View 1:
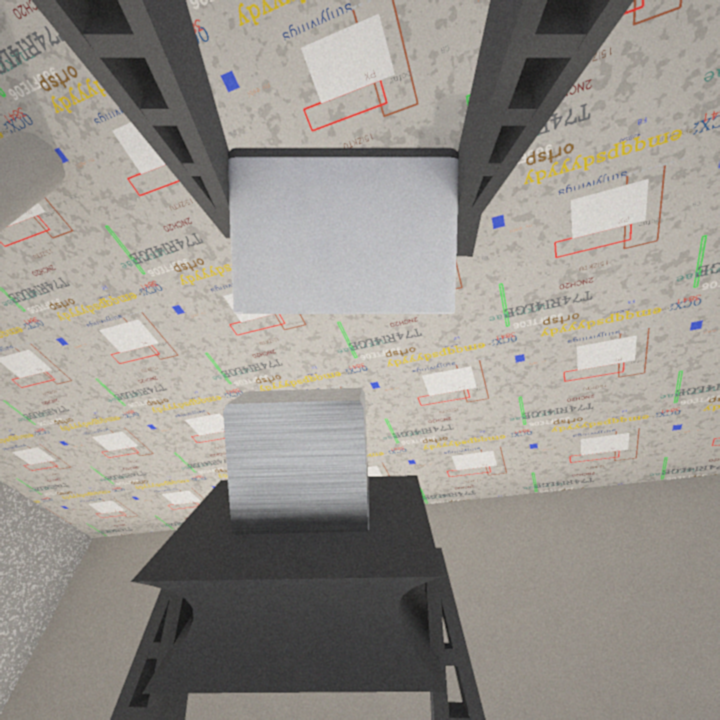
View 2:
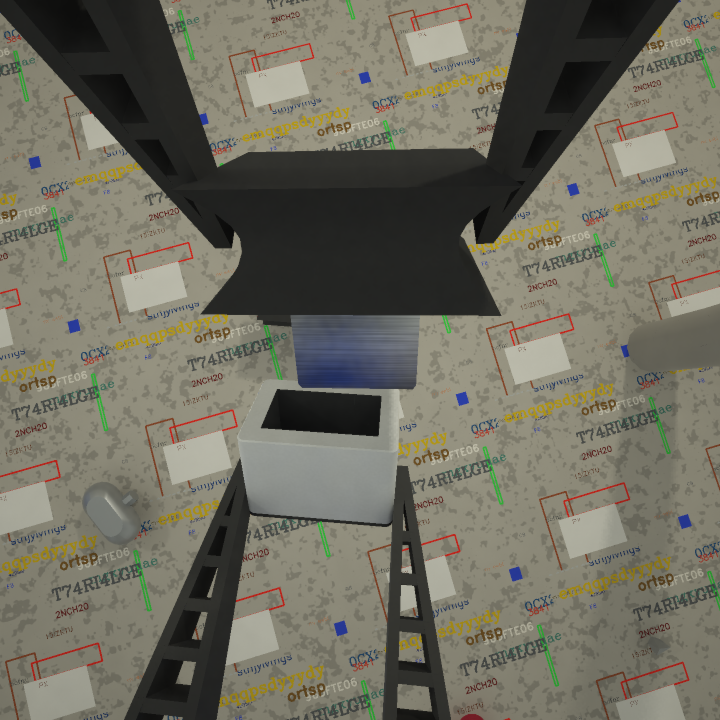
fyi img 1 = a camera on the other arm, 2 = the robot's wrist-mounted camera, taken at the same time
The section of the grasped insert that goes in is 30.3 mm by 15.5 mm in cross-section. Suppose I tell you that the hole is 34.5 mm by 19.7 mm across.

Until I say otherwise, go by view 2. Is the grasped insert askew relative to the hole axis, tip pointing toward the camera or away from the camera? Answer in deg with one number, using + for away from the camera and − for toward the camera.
0
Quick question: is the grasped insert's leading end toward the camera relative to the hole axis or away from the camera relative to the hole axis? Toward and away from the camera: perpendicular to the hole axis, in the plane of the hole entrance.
toward
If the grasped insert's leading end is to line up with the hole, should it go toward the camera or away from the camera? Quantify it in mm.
away, 7.2 mm
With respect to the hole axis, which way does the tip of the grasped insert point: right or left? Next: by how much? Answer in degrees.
right, 2°
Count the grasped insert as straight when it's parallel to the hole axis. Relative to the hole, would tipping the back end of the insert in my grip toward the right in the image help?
Yes
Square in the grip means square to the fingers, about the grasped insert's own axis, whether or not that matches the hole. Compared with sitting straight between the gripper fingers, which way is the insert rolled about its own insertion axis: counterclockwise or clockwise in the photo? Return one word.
clockwise
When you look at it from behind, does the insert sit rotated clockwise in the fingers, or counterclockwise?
clockwise
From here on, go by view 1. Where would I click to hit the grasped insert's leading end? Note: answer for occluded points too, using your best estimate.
[298, 395]
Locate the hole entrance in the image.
[346, 312]
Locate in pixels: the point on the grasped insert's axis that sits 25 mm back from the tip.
[304, 498]
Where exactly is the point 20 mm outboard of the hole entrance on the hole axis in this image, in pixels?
[346, 395]
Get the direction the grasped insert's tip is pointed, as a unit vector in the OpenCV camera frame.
[-0.04, -0.99, -0.12]
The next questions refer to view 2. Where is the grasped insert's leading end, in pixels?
[358, 372]
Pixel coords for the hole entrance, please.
[324, 411]
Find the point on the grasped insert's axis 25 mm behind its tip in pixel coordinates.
[356, 287]
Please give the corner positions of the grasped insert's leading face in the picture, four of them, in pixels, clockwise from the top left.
[310, 358], [410, 359], [412, 389], [301, 387]
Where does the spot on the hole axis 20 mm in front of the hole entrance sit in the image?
[322, 355]
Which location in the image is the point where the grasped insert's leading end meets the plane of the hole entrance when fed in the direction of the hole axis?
[357, 426]
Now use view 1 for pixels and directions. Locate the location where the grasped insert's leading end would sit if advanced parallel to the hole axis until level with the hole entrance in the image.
[297, 313]
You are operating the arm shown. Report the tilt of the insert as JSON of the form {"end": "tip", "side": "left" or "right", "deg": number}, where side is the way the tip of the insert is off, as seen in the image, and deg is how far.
{"end": "tip", "side": "left", "deg": 2}
